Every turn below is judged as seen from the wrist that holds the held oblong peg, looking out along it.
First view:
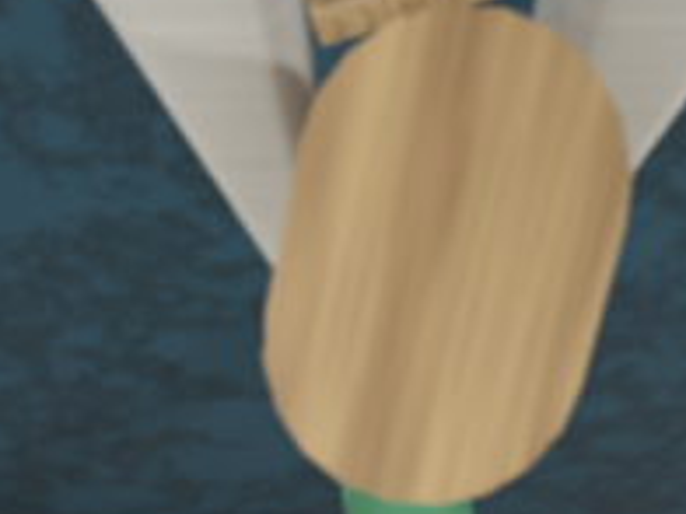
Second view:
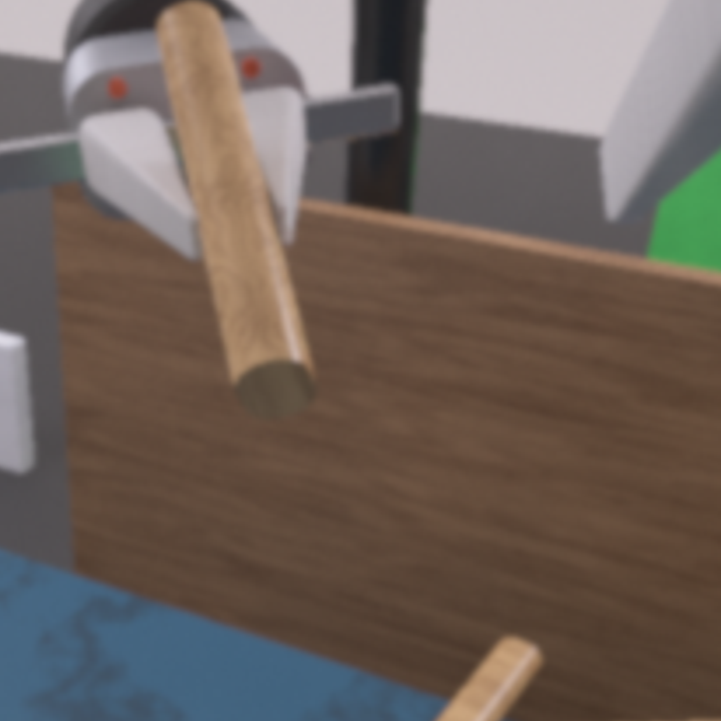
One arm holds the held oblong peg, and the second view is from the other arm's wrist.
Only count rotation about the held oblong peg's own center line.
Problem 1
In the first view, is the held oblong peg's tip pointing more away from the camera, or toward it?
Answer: Away
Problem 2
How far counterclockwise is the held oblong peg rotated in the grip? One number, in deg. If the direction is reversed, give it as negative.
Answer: -14
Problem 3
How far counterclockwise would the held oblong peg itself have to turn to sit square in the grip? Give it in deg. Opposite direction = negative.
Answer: +14
